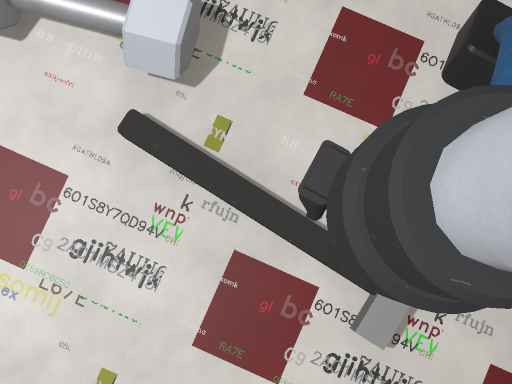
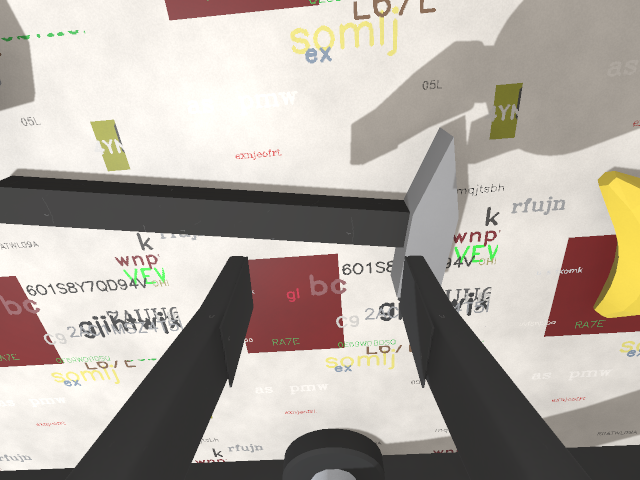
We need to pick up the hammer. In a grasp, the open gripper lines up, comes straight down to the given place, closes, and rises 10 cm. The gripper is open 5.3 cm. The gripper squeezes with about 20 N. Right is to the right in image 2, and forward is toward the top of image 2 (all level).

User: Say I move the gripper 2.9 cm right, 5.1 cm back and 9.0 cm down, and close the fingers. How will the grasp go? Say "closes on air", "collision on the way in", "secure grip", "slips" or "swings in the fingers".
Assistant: collision on the way in

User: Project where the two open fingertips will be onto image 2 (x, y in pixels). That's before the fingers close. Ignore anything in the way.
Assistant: (329, 269) and (413, 268)

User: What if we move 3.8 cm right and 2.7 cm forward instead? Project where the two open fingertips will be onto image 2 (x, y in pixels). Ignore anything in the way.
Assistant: (363, 211) and (532, 210)

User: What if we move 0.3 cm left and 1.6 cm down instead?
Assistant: (249, 258) and (385, 257)

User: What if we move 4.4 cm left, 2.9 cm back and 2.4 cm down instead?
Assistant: (168, 306) and (286, 305)

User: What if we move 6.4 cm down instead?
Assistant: (273, 211) and (378, 210)

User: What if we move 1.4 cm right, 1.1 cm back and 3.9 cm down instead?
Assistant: (297, 254) and (413, 253)

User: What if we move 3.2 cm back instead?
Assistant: (257, 350) and (393, 350)

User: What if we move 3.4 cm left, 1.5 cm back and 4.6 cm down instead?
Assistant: (200, 253) and (310, 253)

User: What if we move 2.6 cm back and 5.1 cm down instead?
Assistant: (273, 268) and (378, 268)
